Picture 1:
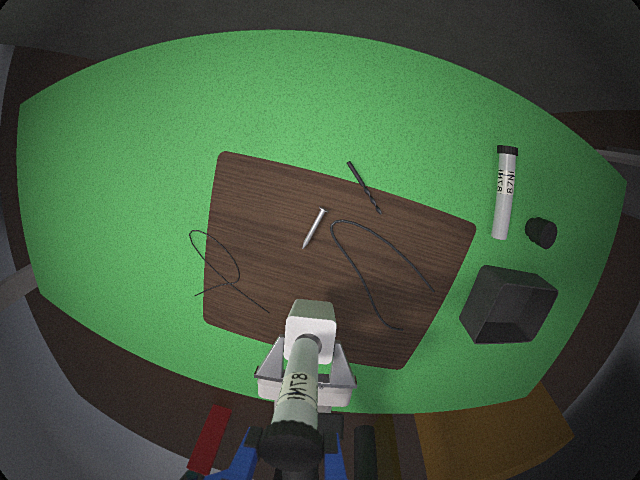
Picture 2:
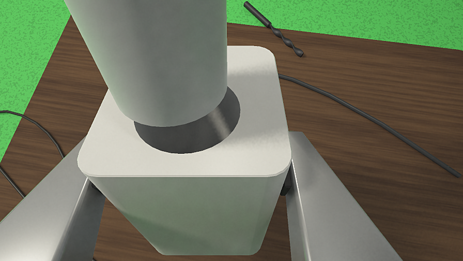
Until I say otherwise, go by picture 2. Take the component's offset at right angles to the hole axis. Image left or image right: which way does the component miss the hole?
Image left

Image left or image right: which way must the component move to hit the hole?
Image right
